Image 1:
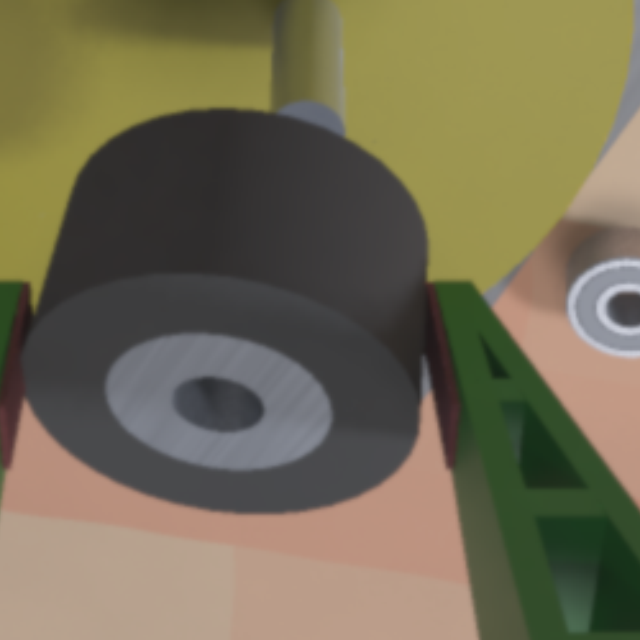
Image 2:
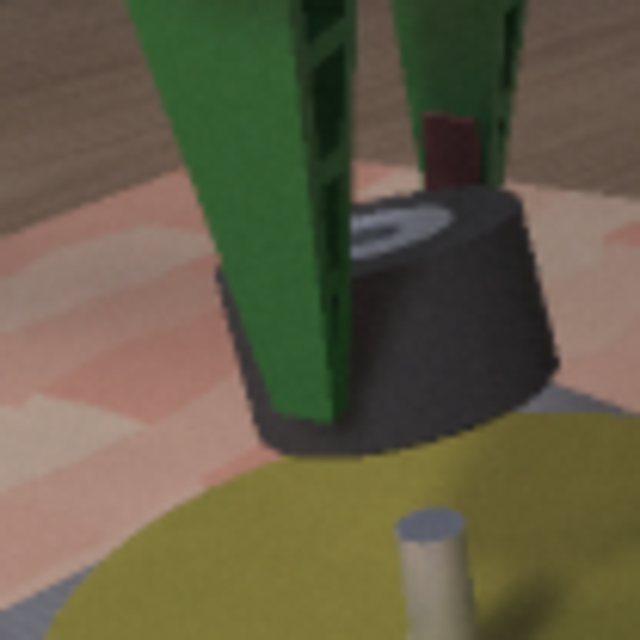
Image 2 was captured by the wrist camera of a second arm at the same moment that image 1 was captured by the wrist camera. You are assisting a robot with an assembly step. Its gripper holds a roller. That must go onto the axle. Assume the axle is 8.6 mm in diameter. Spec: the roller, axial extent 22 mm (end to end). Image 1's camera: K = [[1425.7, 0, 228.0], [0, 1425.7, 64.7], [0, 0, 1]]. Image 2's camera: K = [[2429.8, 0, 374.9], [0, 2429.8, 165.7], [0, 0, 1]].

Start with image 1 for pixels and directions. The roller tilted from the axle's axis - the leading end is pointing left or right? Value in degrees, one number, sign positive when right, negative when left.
5.0
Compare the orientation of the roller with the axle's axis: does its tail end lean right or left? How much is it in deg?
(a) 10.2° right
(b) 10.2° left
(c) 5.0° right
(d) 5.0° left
d
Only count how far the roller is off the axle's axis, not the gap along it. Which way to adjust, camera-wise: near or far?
Near.
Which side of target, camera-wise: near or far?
Far.
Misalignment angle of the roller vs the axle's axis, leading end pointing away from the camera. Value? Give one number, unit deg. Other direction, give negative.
-9.5
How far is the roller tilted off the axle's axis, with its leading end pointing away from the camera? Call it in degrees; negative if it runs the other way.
-9.5
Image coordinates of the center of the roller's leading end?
x=247, y=233
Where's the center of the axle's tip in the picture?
x=306, y=132
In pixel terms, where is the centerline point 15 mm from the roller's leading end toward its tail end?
x=227, y=348
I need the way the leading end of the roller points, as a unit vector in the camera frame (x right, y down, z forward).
[0.14, -0.66, 0.73]
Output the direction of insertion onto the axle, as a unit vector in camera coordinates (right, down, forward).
[0.05, -0.54, 0.84]
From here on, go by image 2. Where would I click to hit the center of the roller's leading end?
x=409, y=401
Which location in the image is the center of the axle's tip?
x=429, y=525
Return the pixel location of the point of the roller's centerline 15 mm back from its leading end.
x=380, y=286
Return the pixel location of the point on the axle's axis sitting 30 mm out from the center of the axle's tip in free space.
x=397, y=302
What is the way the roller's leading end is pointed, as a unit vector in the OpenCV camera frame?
[0.24, 0.95, 0.20]
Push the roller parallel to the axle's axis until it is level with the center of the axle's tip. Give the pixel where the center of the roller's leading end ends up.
x=422, y=497
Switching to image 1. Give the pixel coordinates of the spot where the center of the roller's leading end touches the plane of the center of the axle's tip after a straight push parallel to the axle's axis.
x=251, y=158
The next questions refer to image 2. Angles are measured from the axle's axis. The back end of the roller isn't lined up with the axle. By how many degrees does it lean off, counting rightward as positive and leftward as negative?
-5.8°
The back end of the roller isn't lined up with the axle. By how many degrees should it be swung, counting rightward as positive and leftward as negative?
+5.8°
